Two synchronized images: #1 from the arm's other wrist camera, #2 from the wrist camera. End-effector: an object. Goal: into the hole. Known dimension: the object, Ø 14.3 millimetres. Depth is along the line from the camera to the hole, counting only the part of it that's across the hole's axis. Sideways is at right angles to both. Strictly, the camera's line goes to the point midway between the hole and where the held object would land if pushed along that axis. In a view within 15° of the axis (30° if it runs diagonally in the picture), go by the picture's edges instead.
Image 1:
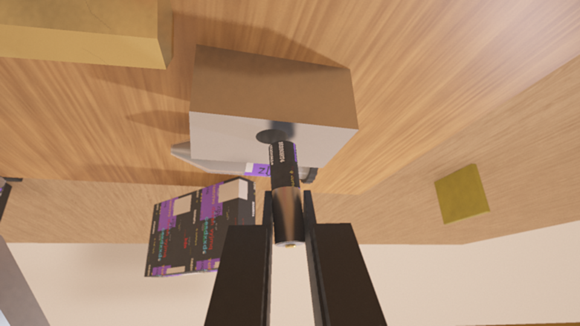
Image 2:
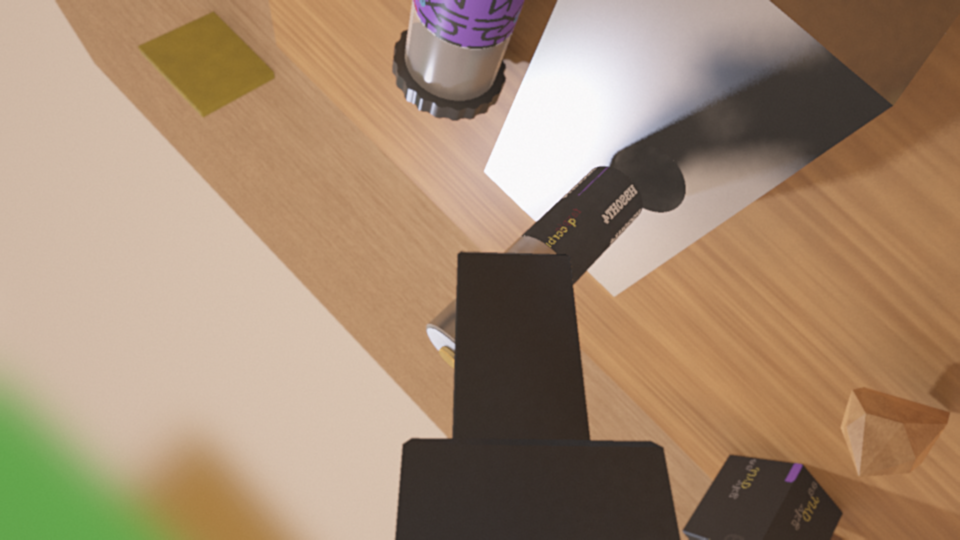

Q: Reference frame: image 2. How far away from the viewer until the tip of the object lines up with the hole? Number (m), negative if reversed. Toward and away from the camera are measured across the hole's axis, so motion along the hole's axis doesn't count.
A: -0.0062
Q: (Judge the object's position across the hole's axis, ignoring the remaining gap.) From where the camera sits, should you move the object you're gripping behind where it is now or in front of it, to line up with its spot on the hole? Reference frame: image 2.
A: In front
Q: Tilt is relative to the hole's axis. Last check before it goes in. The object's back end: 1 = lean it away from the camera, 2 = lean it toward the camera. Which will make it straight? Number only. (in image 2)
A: 2
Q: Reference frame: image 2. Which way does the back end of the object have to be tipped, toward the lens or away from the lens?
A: Toward the lens
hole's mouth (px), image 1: (271, 137)
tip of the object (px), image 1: (282, 146)
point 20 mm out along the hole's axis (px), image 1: (272, 173)
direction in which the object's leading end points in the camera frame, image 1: [-0.08, -0.92, 0.39]
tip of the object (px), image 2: (614, 192)
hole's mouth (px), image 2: (648, 179)
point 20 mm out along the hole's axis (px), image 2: (591, 236)
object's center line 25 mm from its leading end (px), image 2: (541, 266)
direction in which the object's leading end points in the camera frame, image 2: [0.68, -0.64, 0.37]
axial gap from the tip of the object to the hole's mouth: 0.0032 m
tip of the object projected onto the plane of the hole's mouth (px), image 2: (622, 184)
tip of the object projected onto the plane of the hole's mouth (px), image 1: (282, 141)
